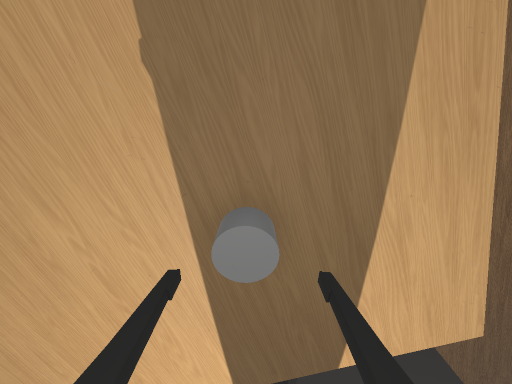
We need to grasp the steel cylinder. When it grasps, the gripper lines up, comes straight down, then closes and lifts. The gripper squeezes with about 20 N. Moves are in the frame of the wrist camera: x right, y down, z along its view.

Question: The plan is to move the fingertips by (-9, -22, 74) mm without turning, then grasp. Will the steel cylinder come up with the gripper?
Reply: No
